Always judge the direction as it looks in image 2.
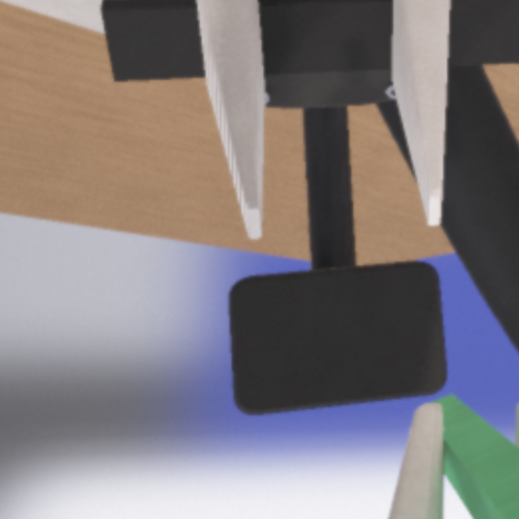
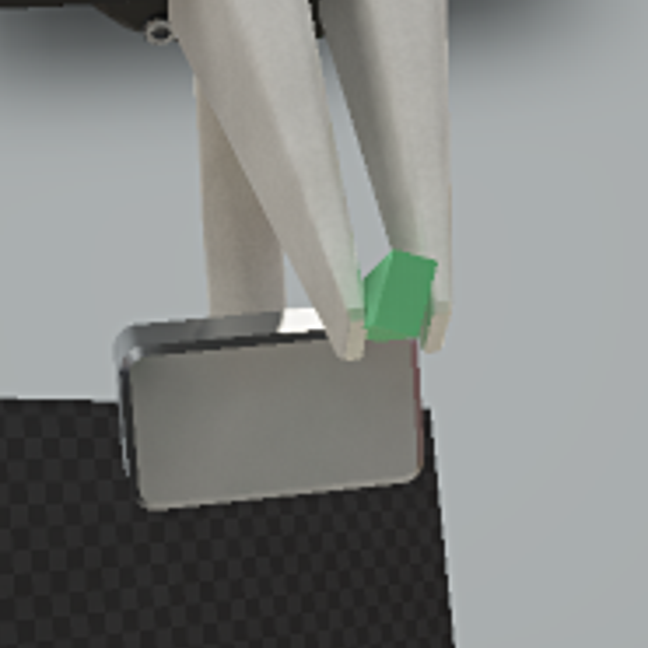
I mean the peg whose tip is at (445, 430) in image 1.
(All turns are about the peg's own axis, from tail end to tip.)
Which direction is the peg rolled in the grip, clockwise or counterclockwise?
clockwise
